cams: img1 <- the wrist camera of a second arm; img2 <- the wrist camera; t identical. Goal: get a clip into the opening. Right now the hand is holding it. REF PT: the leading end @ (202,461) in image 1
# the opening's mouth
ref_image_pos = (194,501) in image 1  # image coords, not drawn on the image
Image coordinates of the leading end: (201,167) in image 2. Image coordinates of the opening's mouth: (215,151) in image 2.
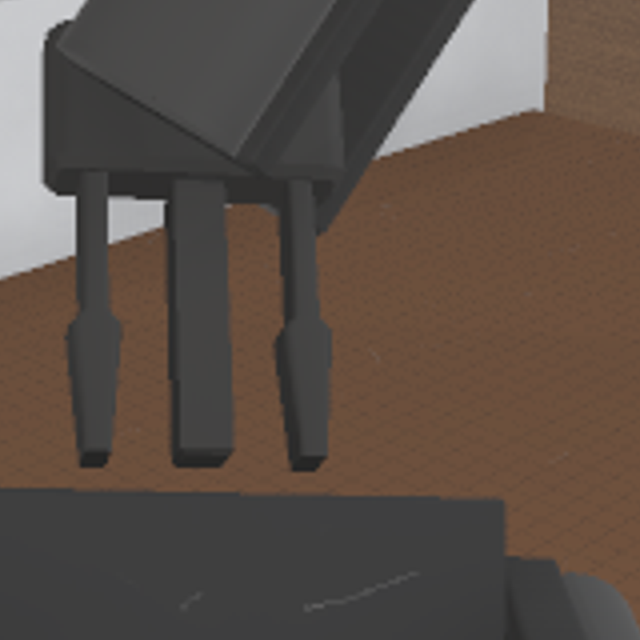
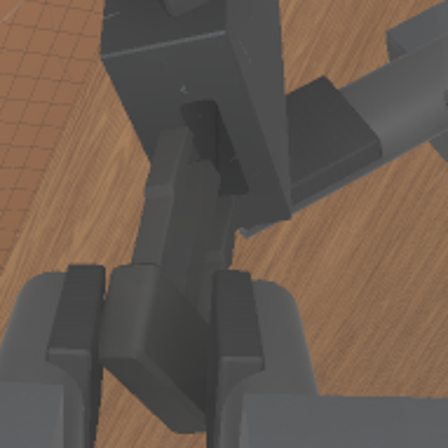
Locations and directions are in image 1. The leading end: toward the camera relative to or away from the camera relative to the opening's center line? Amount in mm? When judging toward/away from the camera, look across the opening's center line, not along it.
away, 2.3 mm

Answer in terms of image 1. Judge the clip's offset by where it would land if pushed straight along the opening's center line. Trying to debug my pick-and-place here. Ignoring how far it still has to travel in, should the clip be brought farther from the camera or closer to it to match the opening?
Closer

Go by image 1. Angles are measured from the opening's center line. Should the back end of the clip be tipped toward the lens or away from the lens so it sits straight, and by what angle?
Toward the lens, 9°

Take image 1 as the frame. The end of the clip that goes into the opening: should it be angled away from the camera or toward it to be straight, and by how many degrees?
Away from the camera, 9°

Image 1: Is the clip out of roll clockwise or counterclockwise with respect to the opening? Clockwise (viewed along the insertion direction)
counterclockwise

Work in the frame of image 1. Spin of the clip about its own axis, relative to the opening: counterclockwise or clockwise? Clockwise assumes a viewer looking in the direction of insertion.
counterclockwise

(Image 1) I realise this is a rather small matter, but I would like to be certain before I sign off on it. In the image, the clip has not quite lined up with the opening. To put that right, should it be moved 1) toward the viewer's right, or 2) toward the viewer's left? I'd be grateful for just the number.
2

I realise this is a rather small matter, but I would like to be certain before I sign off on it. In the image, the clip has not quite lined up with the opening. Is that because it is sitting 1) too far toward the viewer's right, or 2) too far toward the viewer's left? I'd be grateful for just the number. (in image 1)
1

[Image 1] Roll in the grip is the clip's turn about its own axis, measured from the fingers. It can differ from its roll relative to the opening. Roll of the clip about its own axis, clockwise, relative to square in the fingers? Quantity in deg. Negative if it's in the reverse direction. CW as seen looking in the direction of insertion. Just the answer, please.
-28

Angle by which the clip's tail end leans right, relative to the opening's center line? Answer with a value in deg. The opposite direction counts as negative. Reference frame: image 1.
-3

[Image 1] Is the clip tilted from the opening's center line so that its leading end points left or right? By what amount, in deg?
right, 3°
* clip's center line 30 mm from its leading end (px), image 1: (192,150)
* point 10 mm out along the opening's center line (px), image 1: (196,387)
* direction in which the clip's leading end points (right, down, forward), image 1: [0.02, 0.94, -0.33]
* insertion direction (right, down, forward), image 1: [-0.02, 0.98, -0.17]
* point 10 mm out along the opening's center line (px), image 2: (215,197)
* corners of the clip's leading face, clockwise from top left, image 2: (159,131), (188,126), (241,202), (213,205)
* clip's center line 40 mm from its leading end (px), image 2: (157,388)
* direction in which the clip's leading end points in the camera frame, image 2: [0.21, -0.80, 0.56]
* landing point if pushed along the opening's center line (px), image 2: (201,150)
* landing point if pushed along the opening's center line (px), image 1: (201,504)
